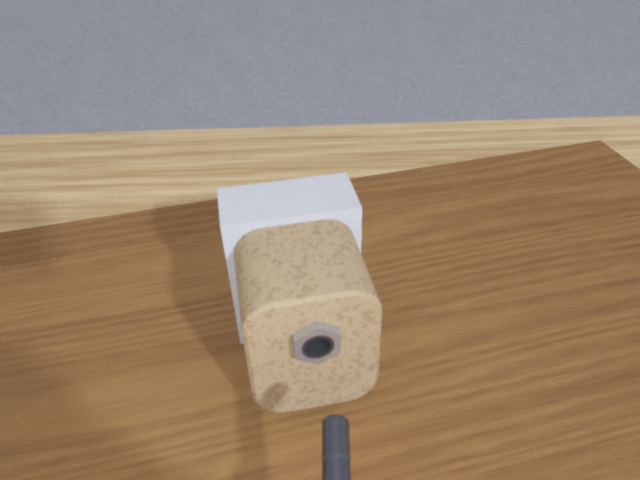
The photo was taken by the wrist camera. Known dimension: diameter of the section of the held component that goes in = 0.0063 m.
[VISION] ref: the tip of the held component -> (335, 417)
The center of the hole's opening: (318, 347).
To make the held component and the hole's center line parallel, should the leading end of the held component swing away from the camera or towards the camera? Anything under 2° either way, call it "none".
Away

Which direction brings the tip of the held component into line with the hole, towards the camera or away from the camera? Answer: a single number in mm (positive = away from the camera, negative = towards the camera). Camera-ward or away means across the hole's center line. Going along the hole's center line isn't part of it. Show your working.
Leading end at (335, 417), hole at (318, 347)
Gap along the axis ≈ 21.9 mm
Pushed straight in, it lands at (318, 347)
Its miss has a component of 0.0 px towards the camera
Scale that way ≈ 2.47 px/mm
Offset = 0.0 / 2.47 = 0.0 mm
Answer: 0.0

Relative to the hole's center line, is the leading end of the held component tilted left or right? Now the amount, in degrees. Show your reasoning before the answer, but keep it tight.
Leading end at (335, 417)
10 mm back along its center line: (336, 461)
If it were straight, that would be at (345, 455)
The difference has a component of 10.1 px left
At about 4.49 px/mm, that's 10.1 / 4.49 = 2.2 mm
Its back end leans asin(2.2 / 10) = 13° that way, so its leading end points right
Answer: 13° right
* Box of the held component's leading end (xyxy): [326, 414, 344, 420]
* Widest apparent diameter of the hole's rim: 26 px
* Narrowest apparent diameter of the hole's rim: 17 px
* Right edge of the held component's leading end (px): (344, 416)
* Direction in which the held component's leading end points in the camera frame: [0.00, -0.82, 0.58]
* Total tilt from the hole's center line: 20°
